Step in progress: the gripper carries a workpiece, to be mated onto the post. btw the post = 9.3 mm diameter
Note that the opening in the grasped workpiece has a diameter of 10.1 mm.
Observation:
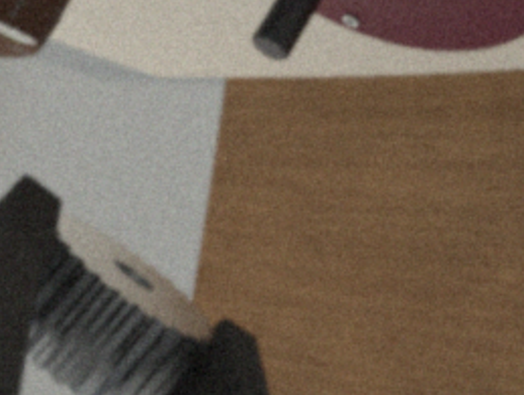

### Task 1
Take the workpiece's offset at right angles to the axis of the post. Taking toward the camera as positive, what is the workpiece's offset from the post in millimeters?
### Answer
-11 mm

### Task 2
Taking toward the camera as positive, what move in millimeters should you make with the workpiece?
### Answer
11 mm

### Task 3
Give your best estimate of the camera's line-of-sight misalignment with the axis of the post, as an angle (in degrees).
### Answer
64.9

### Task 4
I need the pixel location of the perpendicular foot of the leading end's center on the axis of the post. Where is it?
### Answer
(129, 263)

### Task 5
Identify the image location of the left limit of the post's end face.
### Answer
(253, 39)

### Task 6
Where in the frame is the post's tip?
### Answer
(268, 49)

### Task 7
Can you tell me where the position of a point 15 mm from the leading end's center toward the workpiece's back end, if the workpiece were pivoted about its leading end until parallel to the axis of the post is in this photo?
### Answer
(93, 334)

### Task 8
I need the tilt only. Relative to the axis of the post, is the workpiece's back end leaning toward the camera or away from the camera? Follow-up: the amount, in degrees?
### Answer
20.1° away

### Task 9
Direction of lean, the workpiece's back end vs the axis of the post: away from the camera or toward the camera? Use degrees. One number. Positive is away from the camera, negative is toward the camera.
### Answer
20.1

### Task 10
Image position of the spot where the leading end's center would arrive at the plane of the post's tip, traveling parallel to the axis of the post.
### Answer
(266, 70)

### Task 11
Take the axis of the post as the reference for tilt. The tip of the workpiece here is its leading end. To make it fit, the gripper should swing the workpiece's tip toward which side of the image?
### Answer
Left

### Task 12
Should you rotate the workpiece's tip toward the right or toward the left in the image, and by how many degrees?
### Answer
Toward the left, 5.1°

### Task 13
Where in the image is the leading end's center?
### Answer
(133, 275)
